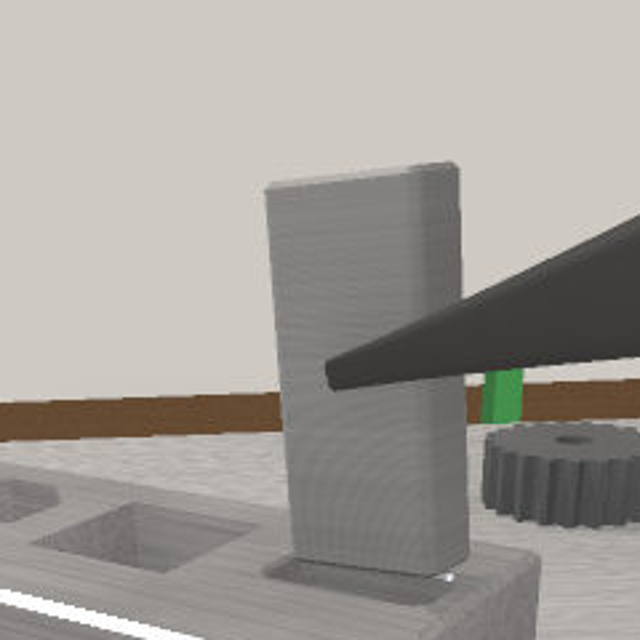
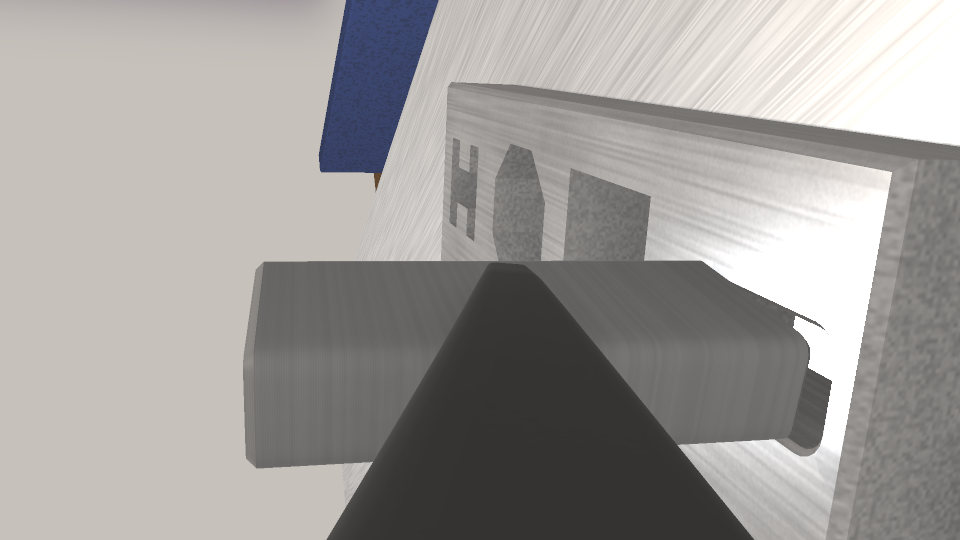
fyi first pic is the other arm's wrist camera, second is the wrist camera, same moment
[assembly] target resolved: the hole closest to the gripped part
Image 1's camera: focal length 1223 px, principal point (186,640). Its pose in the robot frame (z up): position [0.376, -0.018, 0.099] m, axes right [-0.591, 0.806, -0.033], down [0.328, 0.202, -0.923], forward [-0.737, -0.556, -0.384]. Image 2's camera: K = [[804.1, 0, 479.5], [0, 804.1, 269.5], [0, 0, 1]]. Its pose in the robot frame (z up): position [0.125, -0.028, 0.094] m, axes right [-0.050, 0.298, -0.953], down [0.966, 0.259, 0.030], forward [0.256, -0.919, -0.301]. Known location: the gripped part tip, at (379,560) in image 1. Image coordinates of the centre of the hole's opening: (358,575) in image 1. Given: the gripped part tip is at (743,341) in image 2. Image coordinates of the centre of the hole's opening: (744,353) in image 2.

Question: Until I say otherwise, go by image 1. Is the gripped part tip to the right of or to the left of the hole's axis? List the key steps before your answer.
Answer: Leading end at (379,560), hole at (358,575)
Gap along the axis ≈ 2.8 mm
Pushed straight in, it lands at (379,573)
Its miss has a component of 20.5 px to the right
Scale that way ≈ 5.01 px/mm
Offset = 20.5 / 5.01 = 4.1 mm
So: right

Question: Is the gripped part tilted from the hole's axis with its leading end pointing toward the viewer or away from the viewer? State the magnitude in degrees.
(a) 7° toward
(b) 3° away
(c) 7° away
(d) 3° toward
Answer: d

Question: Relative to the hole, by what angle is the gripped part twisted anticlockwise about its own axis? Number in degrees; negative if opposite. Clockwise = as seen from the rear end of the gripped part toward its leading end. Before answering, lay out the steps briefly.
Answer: Across its leading end, its midline runs from (315,552) to (449,569)
Matched to the hole, that would run from (311,554) to (453,567)
So it's rolled about 5° clockwise
So: -5

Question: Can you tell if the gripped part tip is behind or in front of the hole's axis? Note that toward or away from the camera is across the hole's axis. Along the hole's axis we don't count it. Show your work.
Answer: Image 1: leading end at (379,560), hole at (358,575)
Image 2: leading end at (743,341), hole at (744,353)
Let g be the gap along the axis, d the offset away from image 1's camera, and s the offset to the right in image 1
s ≈ 4.1 mm
In image 1 it looks 3.1 mm out along the axis: 0.94 g + 0.34 d = 3.1
In image 2 it looks -1.9 mm across the axis (down is positive): -1.0 d - 0.08 s = -1.9
Solving: g = 2.7 mm, d = 1.6 mm
So: behind
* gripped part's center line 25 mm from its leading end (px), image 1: (372,437)
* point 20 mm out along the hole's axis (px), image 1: (360,479)
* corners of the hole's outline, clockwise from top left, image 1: (257,573), (304,548), (462,578), (420,607)
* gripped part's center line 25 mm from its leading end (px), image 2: (590,345)
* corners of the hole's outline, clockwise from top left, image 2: (689,268), (834,337), (813,459), (678,365)
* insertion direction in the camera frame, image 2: [0.95, -0.03, 0.30]
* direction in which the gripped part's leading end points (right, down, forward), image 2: [0.98, 0.00, 0.22]
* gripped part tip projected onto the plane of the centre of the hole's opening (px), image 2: (758,340)
